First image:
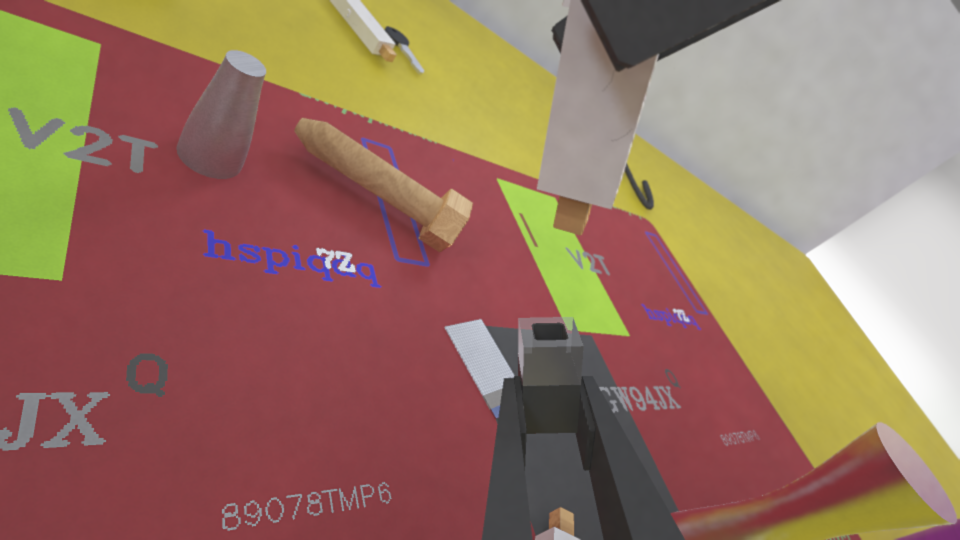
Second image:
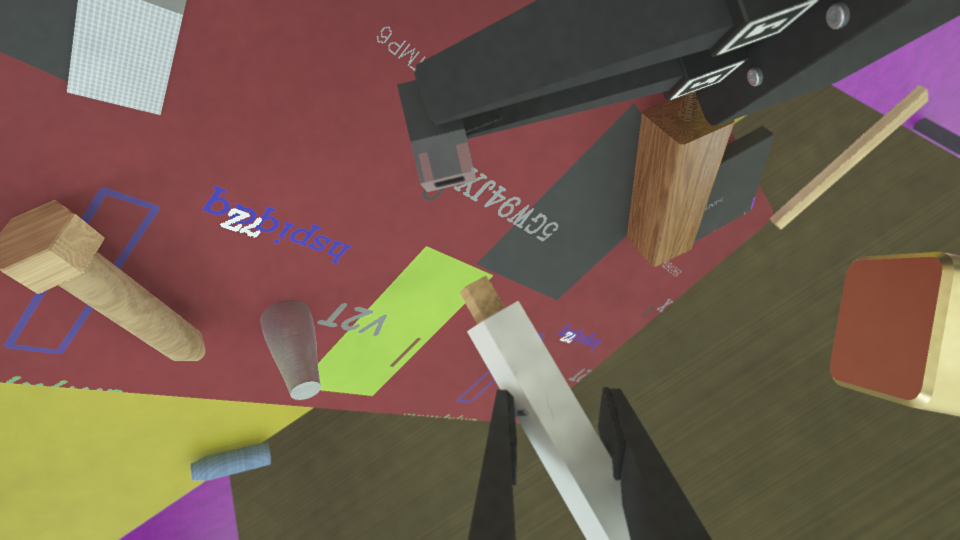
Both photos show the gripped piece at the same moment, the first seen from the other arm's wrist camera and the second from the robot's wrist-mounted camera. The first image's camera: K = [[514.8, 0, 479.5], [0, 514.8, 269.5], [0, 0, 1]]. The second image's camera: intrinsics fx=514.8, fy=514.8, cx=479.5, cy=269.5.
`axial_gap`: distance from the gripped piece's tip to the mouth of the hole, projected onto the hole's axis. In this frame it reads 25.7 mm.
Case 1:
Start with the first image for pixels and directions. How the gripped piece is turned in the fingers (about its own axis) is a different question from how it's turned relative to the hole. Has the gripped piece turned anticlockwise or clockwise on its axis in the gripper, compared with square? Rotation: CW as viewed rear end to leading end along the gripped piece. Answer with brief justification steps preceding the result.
Across its leading end, its midline runs from (555, 220) to (584, 228)
Square in the fingers, that would run from (555, 222) to (585, 225)
So it's rolled about 19° clockwise
So: Clockwise

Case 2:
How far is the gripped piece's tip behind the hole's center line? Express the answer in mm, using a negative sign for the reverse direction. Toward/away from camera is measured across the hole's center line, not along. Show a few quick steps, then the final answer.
The first image: leading end at (570, 224), hole at (549, 331)
The second image: leading end at (472, 283), hole at (449, 181)
Let g be the gap along the axis, d the offset away from the first image's camera, and s the offset to the right in the first image
s ≈ 3.3 mm
In the first image it looks 22.4 mm out along the axis: 0.86 g + 0.51 d - 0.01 s = 22.4
In the second image it looks -0.3 mm across the axis (right is positive): -0.99 d + 0.13 s = -0.3
Solving: g = 25.6 mm, d = 0.7 mm
So: 0.7

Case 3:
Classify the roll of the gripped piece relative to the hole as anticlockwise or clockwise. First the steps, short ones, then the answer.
Across its leading end, its midline runs from (555, 220) to (584, 228)
Matched to the hole, that would run from (555, 223) to (584, 225)
So it's rolled about 21° clockwise
So: Clockwise

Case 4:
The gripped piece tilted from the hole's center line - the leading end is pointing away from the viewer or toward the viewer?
Away

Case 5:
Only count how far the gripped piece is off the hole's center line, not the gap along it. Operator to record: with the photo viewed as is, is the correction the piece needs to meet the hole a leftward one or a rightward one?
Leftward

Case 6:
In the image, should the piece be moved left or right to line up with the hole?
Left
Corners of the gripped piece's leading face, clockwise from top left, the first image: (559, 212), (587, 220), (581, 236), (552, 228)
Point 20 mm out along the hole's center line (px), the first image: (553, 250)
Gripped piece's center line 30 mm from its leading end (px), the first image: (604, 81)
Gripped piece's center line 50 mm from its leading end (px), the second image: (581, 471)
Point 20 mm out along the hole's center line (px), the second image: (468, 260)
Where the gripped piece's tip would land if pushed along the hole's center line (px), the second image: (447, 179)
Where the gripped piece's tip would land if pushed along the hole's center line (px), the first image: (564, 330)

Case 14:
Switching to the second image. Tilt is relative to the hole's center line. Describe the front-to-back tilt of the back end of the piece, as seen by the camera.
Leaning toward the camera

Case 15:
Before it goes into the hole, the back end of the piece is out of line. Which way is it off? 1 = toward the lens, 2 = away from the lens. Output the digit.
1

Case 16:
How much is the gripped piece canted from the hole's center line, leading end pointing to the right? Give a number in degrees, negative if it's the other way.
-17

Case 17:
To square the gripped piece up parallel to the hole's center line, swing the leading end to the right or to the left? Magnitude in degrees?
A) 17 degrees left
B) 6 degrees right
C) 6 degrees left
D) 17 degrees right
D
